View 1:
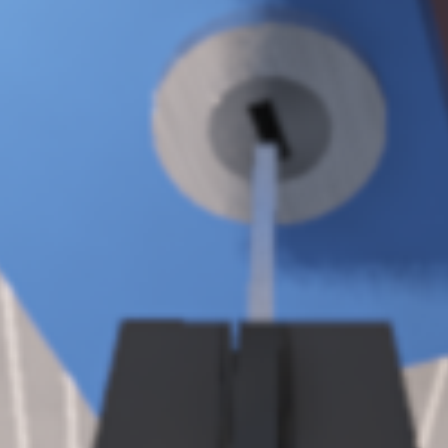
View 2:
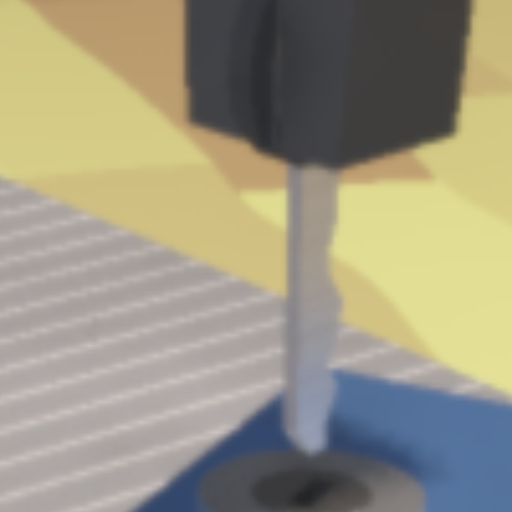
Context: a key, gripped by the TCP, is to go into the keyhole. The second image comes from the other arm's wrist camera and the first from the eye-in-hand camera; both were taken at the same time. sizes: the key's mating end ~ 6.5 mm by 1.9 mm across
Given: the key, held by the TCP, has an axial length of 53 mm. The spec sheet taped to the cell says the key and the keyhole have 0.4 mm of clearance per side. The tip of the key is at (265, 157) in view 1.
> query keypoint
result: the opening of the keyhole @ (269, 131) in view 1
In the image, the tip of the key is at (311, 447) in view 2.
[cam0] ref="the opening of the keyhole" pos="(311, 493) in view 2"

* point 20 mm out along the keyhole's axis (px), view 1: (271, 263)
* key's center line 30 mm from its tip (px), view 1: (259, 366)
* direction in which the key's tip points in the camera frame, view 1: [0.01, -0.74, 0.68]
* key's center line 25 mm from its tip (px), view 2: (316, 216)
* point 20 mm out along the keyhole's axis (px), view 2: (320, 309)
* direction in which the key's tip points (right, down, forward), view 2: [-0.02, 0.87, 0.49]
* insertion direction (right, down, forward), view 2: [-0.04, 0.90, 0.44]
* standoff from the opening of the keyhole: 5.5 mm
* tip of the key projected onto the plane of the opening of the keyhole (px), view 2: (309, 497)
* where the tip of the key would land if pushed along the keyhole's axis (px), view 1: (265, 124)

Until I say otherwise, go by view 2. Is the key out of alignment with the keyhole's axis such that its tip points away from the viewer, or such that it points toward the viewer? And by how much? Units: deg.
away, 3.3 degrees

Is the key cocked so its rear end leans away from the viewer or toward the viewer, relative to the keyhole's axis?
toward

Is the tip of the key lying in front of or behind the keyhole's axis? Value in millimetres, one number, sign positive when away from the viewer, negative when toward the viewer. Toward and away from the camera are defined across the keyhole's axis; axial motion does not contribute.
-0.9

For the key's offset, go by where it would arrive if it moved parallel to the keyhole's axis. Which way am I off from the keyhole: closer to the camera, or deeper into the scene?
Closer to the camera.

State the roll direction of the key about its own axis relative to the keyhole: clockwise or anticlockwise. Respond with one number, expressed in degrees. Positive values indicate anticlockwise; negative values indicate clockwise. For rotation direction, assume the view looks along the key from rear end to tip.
-19.3

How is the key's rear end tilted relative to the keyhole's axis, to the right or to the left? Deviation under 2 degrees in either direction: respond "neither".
neither

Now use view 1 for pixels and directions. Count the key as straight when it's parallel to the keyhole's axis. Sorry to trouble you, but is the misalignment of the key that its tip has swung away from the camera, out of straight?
Yes

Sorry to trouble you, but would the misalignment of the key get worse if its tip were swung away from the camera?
Yes
